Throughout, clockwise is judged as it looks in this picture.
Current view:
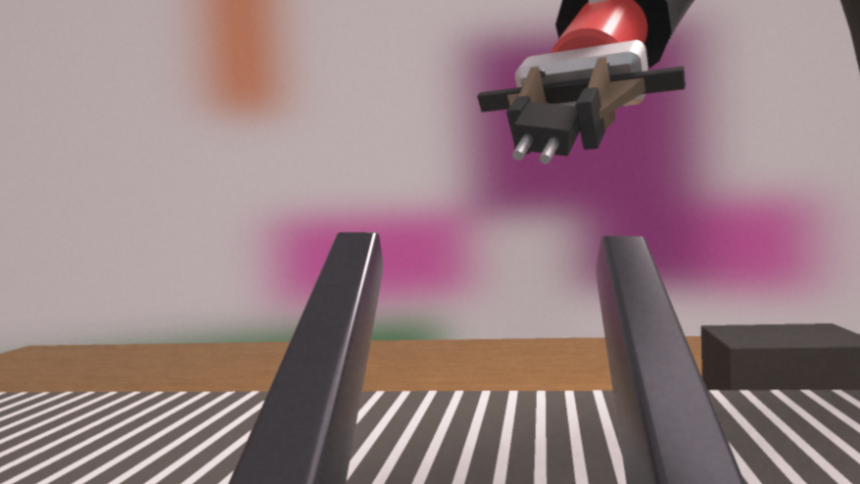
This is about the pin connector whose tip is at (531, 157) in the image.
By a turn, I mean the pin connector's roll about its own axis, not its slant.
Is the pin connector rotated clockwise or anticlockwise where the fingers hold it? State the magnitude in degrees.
13° clockwise
